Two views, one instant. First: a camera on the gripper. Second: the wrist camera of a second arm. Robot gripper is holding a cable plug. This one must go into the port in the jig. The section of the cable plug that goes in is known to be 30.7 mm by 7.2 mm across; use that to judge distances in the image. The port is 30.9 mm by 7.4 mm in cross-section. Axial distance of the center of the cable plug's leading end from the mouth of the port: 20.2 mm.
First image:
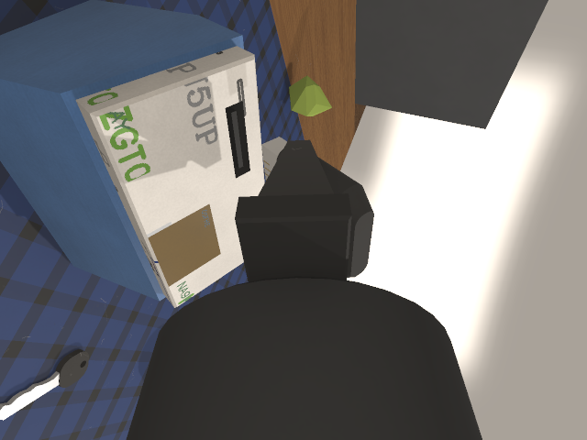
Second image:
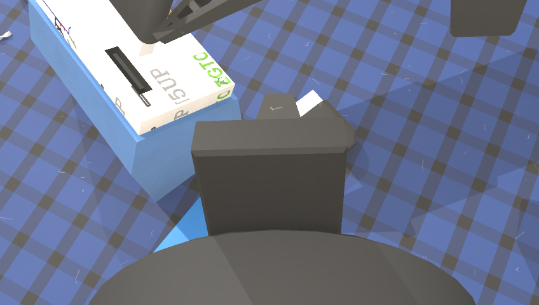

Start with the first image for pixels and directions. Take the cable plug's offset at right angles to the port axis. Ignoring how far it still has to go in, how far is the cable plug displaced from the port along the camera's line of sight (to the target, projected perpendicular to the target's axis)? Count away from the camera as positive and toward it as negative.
+3.8 mm
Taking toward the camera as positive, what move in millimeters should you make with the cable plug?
3.8 mm
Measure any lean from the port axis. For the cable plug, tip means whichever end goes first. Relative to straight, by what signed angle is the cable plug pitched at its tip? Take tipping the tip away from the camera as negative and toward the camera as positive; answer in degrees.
-5.8°
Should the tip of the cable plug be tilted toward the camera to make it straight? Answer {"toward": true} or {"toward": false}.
{"toward": true}
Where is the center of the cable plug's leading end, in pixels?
(274,177)
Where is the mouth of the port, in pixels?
(238,142)
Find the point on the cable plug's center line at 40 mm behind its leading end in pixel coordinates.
(353,239)
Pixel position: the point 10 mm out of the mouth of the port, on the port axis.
(255,153)
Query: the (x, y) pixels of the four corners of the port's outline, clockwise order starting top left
(225,108), (242,100), (250,170), (235,178)
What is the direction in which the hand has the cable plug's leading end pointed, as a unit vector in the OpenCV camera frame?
[-0.61, -0.52, 0.60]
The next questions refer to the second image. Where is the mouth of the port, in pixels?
(128,69)
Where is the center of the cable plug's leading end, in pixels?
(126,31)
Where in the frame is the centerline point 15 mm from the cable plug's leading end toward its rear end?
(133,5)
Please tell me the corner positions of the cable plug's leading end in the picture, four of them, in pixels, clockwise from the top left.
(101,8), (115,6), (152,53), (138,57)
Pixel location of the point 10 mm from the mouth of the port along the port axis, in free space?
(130,54)
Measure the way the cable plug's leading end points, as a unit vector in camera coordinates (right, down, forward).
[-0.40, 0.55, 0.73]
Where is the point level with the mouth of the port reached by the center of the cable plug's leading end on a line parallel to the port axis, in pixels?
(122,62)
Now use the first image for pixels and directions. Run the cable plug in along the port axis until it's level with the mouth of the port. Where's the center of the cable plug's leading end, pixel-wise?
(240,153)
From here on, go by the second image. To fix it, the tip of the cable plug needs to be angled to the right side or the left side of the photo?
It needs to be angled to the right side.
